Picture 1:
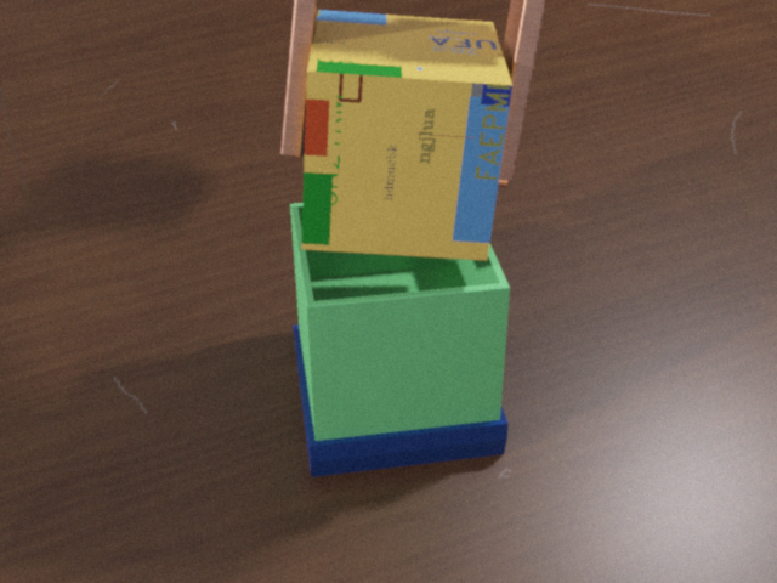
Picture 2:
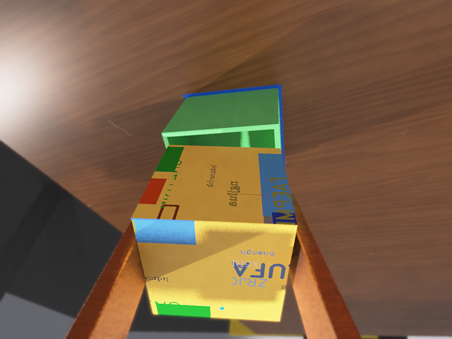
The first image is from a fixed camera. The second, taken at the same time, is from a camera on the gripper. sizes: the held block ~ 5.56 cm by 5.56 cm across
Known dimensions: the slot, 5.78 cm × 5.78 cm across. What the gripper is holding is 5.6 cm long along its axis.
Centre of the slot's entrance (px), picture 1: (393, 242)
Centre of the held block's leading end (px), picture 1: (393, 212)
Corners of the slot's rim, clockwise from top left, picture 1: (297, 206), (460, 192), (500, 283), (313, 301)
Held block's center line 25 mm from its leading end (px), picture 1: (399, 140)
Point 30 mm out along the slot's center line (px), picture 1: (392, 160)
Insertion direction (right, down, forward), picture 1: [0.01, 0.82, 0.57]
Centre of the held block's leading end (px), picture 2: (224, 191)
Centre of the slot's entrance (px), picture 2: (226, 177)
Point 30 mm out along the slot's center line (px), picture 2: (218, 213)
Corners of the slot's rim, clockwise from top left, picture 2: (166, 136), (274, 128), (279, 213), (190, 215)
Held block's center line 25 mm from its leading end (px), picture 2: (220, 222)
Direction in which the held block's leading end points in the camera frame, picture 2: [0.06, -0.53, 0.84]
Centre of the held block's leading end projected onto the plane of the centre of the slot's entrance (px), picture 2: (227, 178)
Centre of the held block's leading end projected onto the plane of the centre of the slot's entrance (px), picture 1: (393, 243)
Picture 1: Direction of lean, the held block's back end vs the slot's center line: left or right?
Right
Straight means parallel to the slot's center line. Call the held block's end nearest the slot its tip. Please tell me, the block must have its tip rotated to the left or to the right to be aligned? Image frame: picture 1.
To the right.
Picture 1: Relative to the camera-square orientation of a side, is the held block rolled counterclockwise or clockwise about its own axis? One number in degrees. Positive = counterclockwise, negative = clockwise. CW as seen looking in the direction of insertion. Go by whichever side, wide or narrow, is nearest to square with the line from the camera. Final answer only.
3
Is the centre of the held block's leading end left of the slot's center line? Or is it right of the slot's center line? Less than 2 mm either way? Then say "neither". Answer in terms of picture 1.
neither
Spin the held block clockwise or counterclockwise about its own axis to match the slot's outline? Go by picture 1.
Counterclockwise
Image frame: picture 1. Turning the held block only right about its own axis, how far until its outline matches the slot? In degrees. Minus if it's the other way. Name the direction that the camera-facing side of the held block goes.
9
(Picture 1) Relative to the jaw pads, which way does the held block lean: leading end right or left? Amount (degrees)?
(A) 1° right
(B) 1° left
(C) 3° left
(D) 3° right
D
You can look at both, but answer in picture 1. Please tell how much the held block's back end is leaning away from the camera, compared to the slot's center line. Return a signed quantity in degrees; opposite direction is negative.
3
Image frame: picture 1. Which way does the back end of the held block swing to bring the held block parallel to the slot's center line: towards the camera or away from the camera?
Towards
